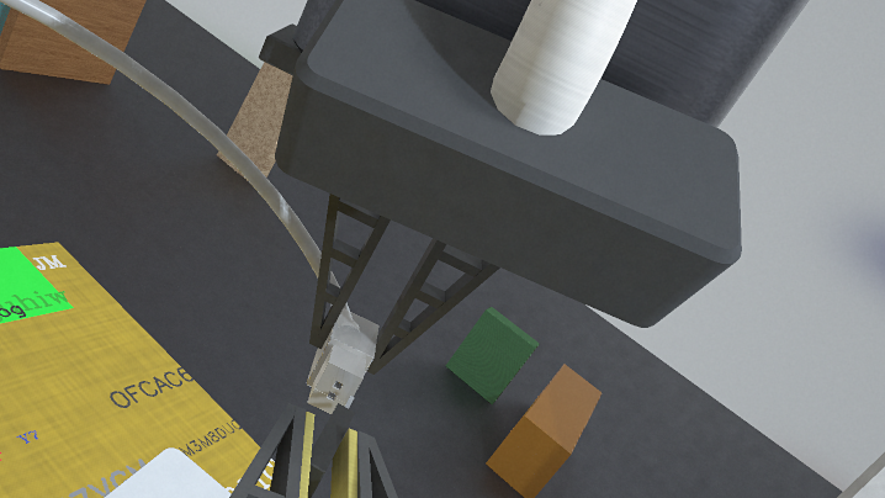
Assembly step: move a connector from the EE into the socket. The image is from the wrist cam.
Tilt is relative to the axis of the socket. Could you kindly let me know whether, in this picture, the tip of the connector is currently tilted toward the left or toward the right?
The tip is tilted toward the right.
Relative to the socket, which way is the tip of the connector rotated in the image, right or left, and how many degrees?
Right, 9 degrees
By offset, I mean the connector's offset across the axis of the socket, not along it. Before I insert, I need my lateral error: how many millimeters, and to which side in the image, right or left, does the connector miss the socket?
4.0 mm, right
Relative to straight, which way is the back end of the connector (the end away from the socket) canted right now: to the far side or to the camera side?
Camera side
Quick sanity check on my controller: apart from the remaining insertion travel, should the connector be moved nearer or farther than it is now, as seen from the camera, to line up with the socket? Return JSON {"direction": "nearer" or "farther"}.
{"direction": "nearer"}
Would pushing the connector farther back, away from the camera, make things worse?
Yes
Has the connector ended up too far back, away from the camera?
Yes
